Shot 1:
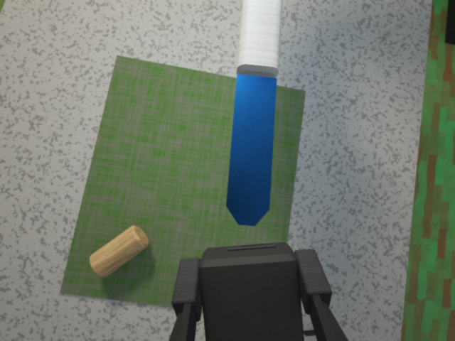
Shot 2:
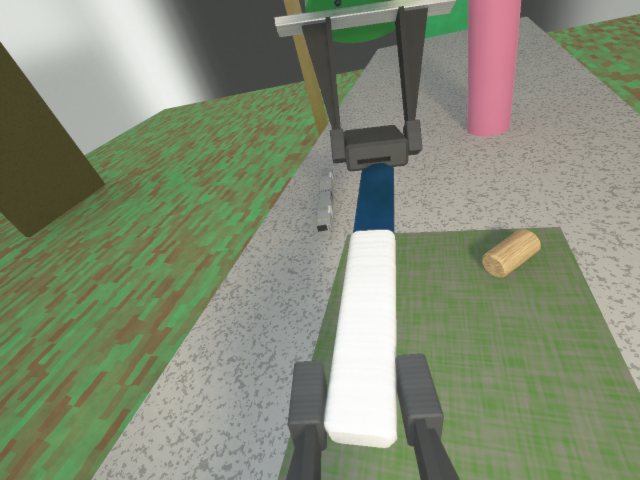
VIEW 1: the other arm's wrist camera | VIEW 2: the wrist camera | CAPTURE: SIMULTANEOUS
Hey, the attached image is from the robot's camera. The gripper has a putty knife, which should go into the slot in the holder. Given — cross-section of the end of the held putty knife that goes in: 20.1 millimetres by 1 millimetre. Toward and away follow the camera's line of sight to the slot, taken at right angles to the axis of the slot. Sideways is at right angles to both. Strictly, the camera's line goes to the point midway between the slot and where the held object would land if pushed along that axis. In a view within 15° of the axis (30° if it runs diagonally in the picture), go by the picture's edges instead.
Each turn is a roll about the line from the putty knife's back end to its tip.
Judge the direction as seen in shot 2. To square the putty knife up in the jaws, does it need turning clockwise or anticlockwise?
Clockwise
